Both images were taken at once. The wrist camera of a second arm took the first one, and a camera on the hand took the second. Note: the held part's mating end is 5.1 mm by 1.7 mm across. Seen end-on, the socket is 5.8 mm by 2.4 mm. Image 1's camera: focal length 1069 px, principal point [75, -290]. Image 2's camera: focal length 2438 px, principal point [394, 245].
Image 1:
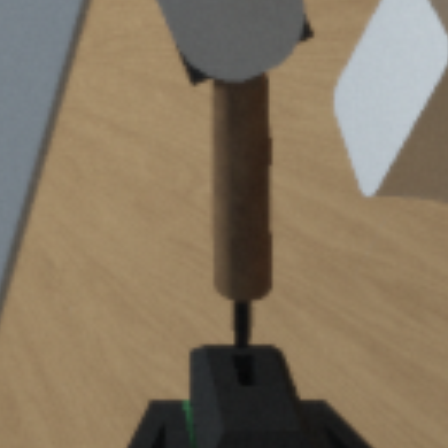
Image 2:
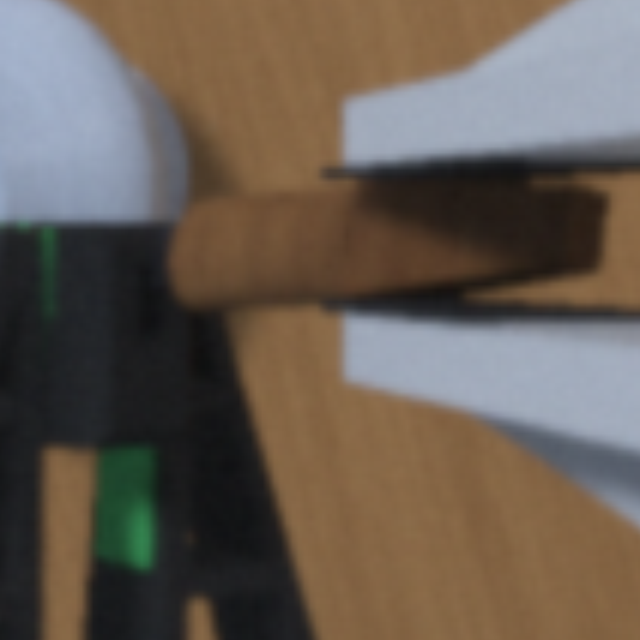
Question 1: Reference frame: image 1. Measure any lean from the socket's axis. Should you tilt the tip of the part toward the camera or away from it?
away
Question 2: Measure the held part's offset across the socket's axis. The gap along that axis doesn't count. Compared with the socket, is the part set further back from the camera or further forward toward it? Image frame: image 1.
Further back
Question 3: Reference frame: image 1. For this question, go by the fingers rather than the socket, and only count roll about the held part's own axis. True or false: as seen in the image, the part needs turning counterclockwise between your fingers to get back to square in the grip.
True
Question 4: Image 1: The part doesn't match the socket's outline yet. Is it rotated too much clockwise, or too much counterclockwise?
It's rotated too much clockwise.
